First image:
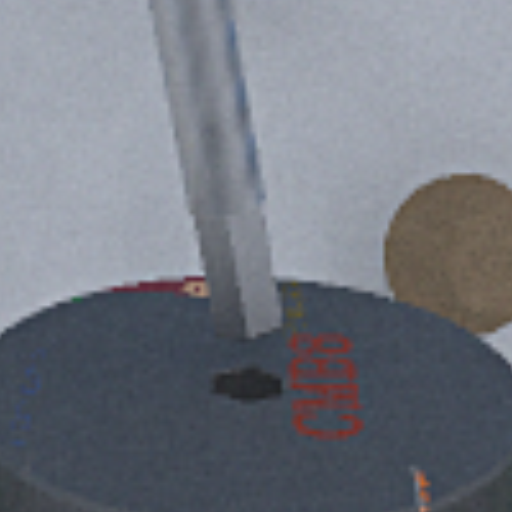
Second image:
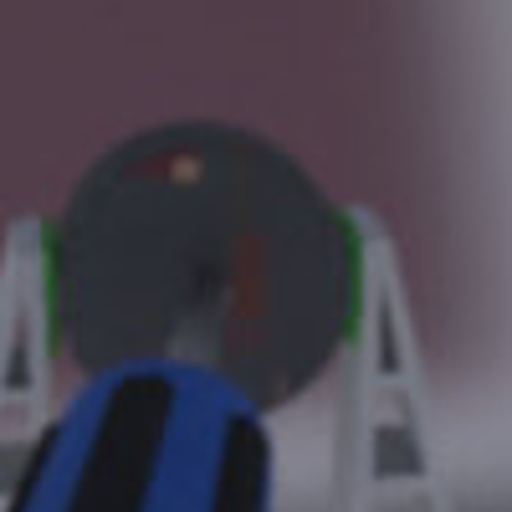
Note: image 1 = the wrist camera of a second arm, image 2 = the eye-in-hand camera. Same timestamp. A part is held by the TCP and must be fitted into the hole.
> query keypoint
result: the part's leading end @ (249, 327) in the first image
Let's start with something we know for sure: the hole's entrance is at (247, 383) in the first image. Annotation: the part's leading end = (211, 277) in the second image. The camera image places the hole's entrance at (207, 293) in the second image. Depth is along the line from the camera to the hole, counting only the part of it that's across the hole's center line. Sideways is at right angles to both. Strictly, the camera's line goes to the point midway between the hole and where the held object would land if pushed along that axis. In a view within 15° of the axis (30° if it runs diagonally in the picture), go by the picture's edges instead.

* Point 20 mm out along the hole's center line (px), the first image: (257, 123)
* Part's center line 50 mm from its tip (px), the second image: (176, 412)
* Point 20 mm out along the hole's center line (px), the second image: (226, 343)
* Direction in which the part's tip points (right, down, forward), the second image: [0.20, -0.40, 0.89]
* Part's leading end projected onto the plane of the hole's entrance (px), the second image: (209, 270)
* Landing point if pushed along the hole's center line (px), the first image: (248, 364)
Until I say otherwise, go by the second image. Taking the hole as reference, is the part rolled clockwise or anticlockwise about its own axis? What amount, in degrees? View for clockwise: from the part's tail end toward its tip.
Unclear from this view: probably between 5 deg clockwise and 22 deg anticlockwise. I'd look again from closer, or from another side.
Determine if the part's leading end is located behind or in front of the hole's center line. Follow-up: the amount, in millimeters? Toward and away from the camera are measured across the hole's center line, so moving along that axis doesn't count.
In front, 3.1 mm
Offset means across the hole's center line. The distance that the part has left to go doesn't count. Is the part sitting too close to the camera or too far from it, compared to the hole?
Too close
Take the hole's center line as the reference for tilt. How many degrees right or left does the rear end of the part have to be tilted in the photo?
10° right.
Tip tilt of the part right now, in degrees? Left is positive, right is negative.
-10°
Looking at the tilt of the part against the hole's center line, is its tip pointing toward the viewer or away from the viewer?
Away
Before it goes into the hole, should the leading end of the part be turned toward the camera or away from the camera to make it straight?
toward
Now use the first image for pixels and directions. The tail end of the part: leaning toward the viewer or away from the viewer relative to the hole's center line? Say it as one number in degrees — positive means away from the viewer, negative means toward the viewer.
0
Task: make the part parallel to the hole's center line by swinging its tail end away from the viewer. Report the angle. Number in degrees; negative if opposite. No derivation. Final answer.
0
